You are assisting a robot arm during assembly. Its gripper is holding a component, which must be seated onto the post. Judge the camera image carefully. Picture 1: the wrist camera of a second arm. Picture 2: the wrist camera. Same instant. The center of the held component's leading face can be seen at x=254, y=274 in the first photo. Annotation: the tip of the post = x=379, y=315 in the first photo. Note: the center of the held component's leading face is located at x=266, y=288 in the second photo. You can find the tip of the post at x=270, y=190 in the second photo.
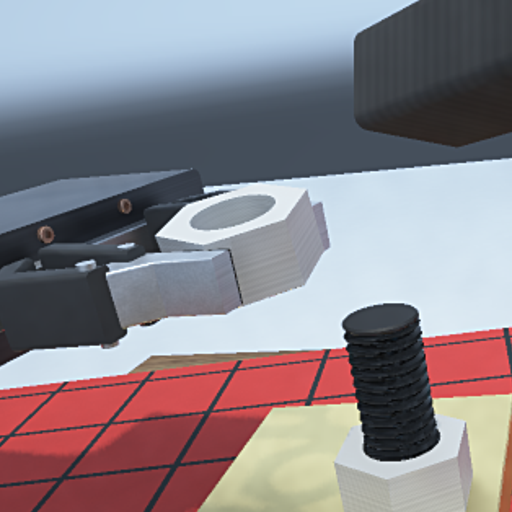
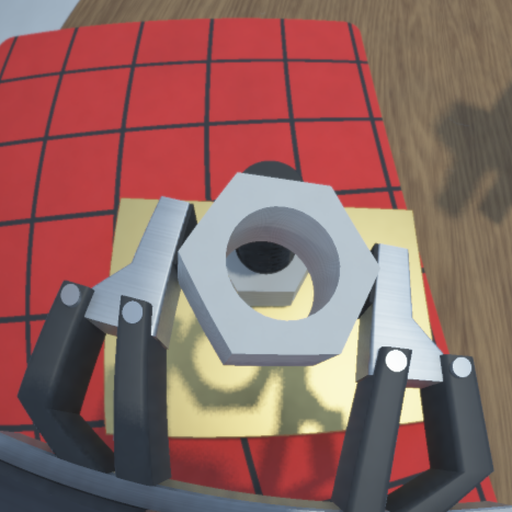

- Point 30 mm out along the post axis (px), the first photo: x=362, y=216
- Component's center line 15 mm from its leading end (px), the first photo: x=238, y=228
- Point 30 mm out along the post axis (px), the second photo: x=278, y=131
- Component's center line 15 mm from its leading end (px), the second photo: x=278, y=269
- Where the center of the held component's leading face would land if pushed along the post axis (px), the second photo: x=264, y=305
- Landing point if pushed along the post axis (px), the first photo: x=265, y=322
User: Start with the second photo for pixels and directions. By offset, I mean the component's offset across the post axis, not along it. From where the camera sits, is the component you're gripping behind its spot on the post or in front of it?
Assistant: In front
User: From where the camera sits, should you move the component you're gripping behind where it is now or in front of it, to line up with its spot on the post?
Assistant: Behind
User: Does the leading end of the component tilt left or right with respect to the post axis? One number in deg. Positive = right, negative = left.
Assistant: -10
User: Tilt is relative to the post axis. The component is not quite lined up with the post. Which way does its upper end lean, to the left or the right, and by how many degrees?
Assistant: To the right, 10°
